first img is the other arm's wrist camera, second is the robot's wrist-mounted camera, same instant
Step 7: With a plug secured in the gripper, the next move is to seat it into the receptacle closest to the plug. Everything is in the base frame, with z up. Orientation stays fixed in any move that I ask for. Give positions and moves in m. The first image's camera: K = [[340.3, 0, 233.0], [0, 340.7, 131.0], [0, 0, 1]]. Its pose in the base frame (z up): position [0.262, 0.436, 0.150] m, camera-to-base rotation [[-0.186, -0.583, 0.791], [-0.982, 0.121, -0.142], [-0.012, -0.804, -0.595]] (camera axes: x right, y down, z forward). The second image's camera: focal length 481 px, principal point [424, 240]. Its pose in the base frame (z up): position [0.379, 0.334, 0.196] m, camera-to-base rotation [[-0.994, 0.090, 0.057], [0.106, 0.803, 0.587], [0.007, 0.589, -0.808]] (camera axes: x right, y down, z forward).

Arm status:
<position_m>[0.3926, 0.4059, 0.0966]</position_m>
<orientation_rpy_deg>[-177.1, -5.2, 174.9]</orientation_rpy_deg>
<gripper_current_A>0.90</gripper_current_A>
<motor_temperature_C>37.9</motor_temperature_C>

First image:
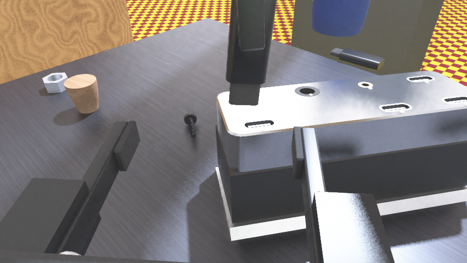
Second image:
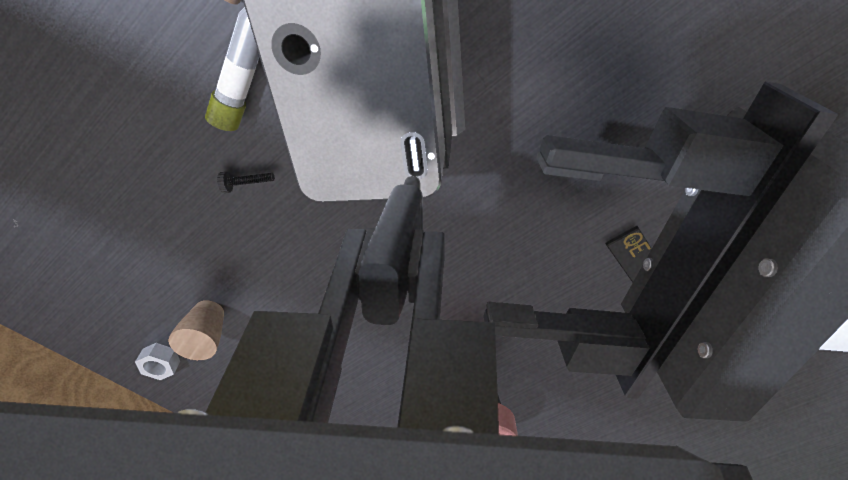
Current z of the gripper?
0.0966
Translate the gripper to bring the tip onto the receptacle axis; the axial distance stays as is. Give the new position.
[0.3926, 0.3984, 0.0966]
